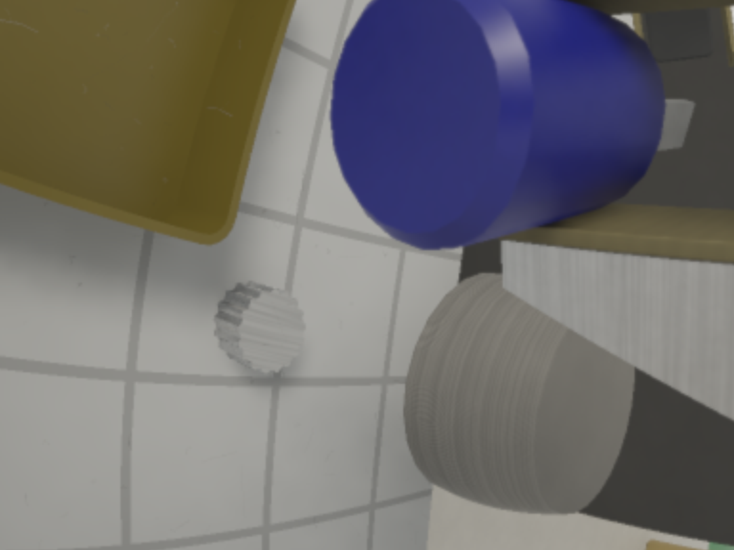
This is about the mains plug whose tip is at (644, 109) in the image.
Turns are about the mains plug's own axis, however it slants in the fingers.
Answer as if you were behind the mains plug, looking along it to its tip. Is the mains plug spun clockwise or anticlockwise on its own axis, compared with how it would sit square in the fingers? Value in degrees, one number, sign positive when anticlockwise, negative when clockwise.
-18

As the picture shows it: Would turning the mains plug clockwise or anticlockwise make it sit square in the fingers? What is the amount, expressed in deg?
anticlockwise, 18°

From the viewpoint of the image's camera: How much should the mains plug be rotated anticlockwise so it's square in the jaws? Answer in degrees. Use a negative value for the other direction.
18
